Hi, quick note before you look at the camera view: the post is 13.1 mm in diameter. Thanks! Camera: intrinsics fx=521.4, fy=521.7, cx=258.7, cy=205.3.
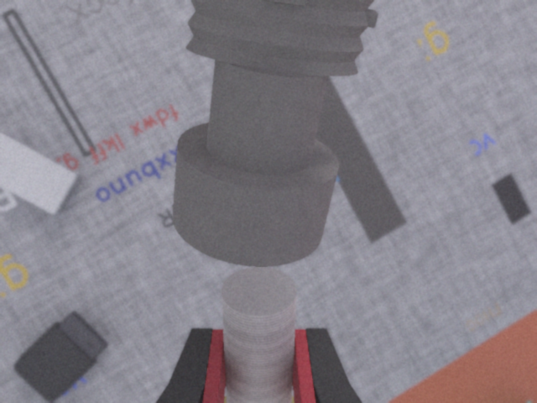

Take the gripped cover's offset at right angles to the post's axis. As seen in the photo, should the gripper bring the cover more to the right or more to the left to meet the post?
It should bring it more to the right.

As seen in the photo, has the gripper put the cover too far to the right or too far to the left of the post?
It has put it too far to the left.

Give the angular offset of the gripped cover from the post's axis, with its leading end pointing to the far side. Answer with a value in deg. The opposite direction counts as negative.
-1

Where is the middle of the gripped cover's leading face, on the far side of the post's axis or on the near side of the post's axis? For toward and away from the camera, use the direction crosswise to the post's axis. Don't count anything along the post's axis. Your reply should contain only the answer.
Near side
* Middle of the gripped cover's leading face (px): (248, 222)
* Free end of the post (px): (259, 289)
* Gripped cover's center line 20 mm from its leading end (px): (266, 101)
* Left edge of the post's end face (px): (221, 289)
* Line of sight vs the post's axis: 50°
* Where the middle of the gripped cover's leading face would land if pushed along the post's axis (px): (248, 291)
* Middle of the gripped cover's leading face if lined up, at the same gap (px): (259, 220)
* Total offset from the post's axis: 1.9 mm
